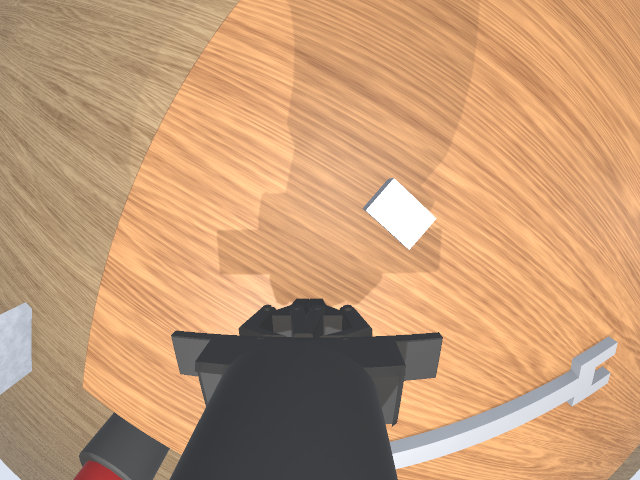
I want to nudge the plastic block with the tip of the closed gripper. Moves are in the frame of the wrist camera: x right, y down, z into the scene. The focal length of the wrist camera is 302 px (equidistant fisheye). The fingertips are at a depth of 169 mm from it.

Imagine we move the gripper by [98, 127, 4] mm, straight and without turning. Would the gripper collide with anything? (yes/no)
no

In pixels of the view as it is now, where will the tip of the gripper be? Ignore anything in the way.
[440, 462]

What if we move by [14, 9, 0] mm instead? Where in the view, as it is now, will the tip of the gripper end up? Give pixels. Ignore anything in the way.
[333, 328]
